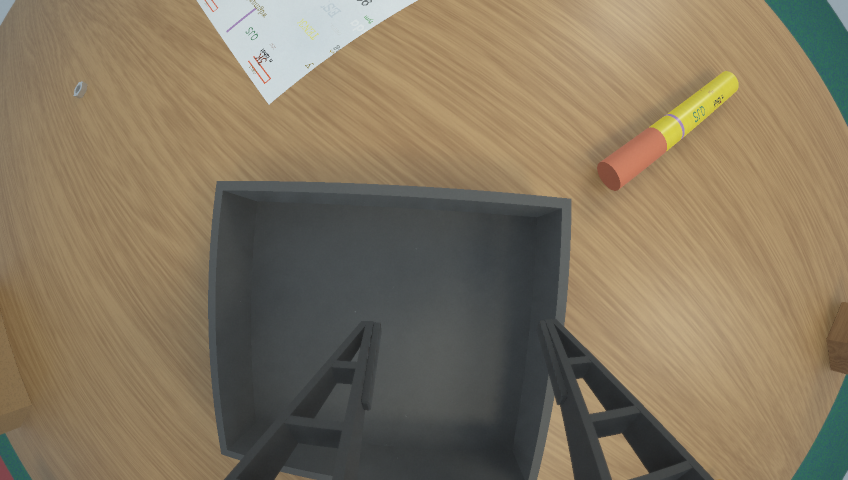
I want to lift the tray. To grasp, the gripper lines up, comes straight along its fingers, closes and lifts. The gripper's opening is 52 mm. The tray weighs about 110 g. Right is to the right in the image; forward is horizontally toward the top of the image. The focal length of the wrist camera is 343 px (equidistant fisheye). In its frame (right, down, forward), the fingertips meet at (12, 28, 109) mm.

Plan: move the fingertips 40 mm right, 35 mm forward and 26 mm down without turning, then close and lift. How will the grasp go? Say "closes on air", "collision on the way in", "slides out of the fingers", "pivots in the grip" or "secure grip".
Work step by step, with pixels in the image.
Open fingertips: (490, 227) and (605, 228)
Their height above the table: 20 mm
Way in: clear.
The fingers overlap it by 19 mm from their tips.
Width at the pads: 4 mm
Once gripped, the pads press on it head-on.
Weight: about 110 g
Center of mass: (380, 340)
The pads can hold that.
Answer: secure grip

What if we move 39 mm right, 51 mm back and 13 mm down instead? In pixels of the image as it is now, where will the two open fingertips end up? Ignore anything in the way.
(486, 439) and (603, 425)

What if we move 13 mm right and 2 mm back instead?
(420, 333) and (571, 328)
